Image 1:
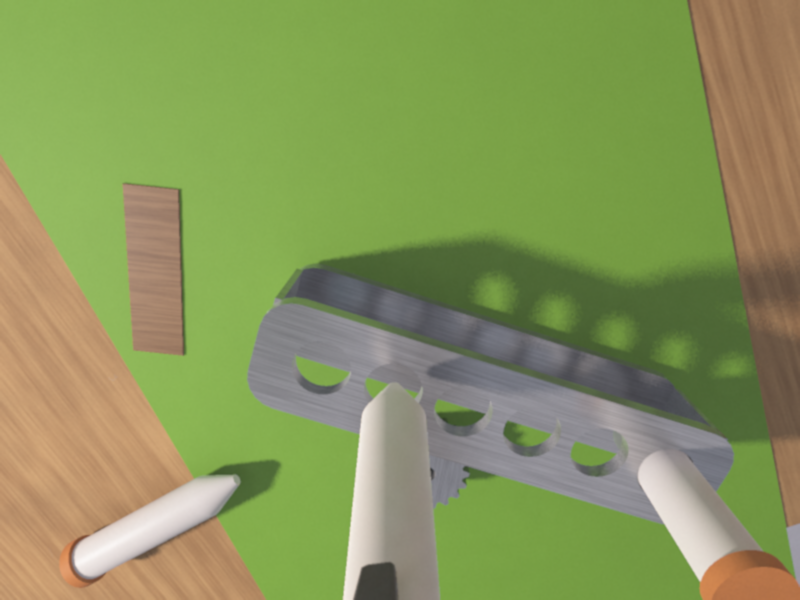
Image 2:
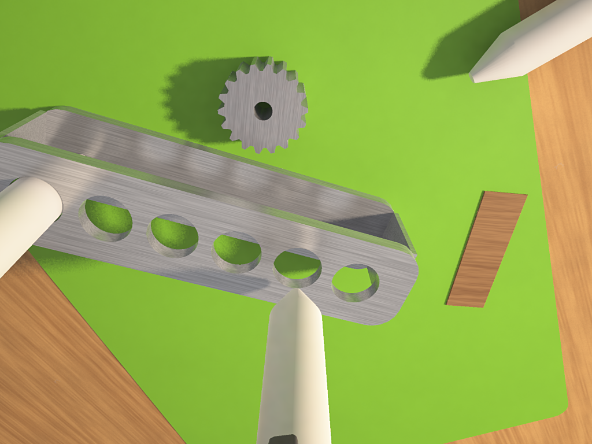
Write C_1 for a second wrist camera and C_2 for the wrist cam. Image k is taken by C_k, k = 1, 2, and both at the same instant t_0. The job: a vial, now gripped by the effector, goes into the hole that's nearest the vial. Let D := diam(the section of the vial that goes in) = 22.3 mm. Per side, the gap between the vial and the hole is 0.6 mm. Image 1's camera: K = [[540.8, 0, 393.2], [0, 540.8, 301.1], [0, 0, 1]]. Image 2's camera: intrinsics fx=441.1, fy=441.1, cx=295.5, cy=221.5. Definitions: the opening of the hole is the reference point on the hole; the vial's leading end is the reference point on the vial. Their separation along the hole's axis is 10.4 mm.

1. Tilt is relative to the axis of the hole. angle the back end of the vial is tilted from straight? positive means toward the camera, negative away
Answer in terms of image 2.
+5°
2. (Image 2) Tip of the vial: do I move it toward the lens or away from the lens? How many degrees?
Toward the lens, 5°
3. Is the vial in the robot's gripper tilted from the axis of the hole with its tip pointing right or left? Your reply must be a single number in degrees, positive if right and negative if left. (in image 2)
1
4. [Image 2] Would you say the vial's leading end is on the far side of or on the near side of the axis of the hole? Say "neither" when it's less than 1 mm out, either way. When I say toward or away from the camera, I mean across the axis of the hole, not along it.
far side
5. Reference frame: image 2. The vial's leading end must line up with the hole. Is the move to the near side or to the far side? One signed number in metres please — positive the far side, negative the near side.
-0.006
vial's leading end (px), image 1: (394, 388)
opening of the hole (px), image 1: (393, 390)
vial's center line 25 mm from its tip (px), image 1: (393, 429)
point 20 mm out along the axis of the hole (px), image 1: (391, 416)
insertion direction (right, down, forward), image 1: [0.03, -0.33, 0.94]
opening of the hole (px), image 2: (297, 268)
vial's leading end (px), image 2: (295, 293)
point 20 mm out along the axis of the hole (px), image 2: (298, 295)
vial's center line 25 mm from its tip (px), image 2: (295, 326)
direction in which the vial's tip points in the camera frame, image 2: [0.01, -0.41, 0.91]
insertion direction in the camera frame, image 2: [-0.02, -0.49, 0.87]
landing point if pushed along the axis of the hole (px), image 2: (295, 279)
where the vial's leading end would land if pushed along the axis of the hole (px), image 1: (395, 375)
